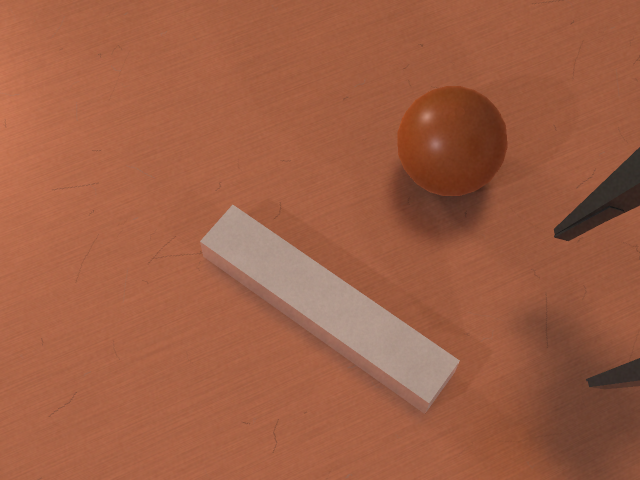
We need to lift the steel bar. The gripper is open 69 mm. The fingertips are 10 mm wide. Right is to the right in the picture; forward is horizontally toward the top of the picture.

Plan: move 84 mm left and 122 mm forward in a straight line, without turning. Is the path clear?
No
